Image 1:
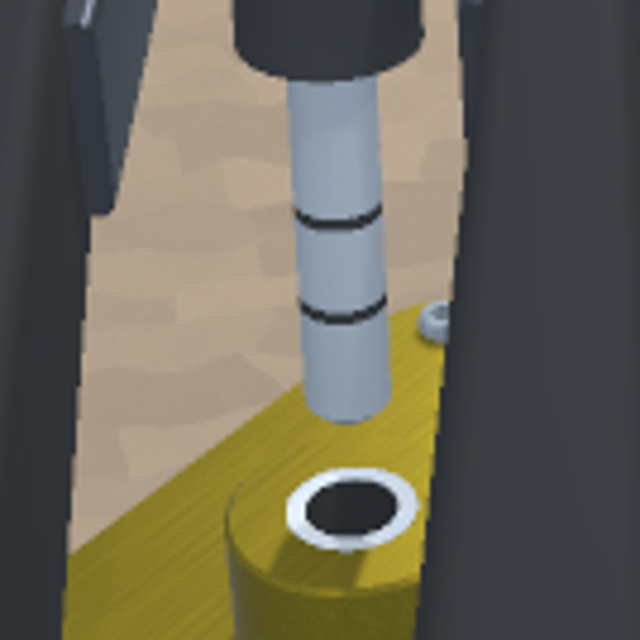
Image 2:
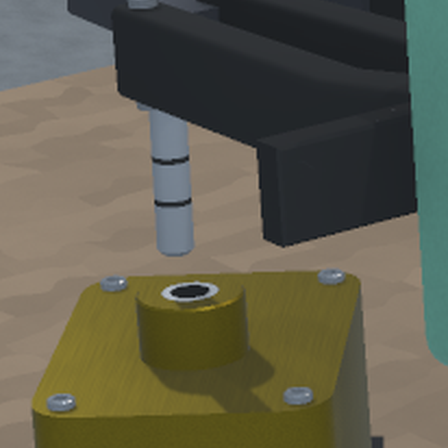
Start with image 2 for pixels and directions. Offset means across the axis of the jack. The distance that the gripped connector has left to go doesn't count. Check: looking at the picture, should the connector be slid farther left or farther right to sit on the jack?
Farther right
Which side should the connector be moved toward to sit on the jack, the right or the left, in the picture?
right
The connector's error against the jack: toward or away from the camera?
Away
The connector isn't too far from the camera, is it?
Yes, it is.
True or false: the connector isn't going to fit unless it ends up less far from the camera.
True
